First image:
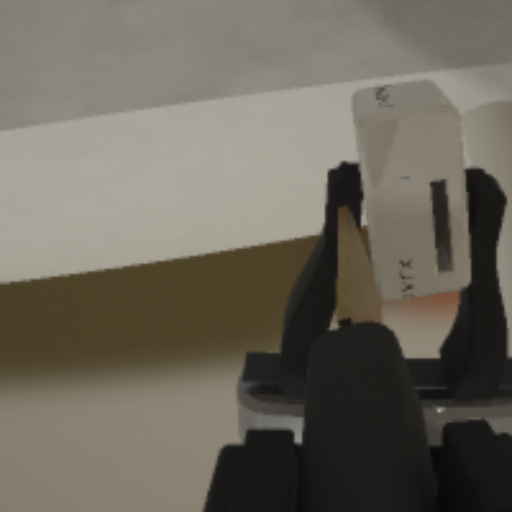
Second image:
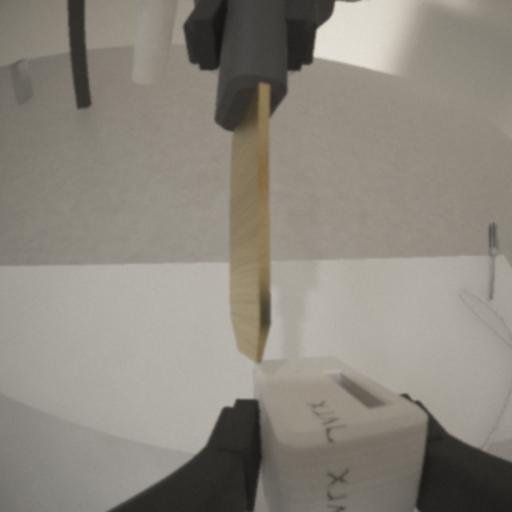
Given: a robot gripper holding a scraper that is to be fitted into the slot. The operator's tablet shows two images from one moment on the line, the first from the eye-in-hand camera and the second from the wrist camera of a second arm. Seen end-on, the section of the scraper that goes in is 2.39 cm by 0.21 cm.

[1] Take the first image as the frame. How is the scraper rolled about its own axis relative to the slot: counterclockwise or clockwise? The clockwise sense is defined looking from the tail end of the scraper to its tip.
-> Counterclockwise

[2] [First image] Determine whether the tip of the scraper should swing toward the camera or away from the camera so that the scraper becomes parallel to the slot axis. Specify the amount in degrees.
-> Toward, 1°

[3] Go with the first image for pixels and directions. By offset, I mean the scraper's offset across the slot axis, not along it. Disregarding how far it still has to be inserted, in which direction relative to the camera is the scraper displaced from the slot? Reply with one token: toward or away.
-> toward

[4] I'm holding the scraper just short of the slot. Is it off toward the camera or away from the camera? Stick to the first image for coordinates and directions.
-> It's off toward the camera.

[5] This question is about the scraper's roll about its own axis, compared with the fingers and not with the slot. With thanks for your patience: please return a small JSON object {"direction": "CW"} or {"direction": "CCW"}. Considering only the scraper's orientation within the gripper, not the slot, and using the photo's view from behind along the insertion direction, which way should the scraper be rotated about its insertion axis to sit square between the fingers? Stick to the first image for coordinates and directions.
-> {"direction": "CW"}

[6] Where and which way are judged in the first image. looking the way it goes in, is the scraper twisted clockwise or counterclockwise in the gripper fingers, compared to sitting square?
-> counterclockwise

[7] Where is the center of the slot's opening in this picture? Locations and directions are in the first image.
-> (442, 228)

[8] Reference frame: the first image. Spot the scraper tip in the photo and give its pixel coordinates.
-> (358, 238)

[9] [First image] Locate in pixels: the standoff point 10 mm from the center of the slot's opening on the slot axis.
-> (449, 246)

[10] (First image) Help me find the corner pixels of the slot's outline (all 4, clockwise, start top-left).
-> (430, 182), (446, 180), (453, 272), (438, 274)

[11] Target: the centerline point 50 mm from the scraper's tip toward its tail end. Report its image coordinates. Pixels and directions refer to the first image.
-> (366, 363)

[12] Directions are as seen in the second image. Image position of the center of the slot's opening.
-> (352, 385)

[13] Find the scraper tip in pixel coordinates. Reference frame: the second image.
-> (248, 356)

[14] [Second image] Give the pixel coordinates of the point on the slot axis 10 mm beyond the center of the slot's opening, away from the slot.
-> (352, 339)

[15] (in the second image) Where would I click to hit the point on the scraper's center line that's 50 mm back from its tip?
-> (247, 127)

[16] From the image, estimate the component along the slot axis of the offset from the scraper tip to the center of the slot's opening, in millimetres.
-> 7.0 mm

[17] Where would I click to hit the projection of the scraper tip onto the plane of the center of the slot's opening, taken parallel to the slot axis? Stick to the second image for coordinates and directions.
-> (249, 388)

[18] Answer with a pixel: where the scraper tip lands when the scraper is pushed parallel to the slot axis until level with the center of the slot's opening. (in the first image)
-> (357, 226)
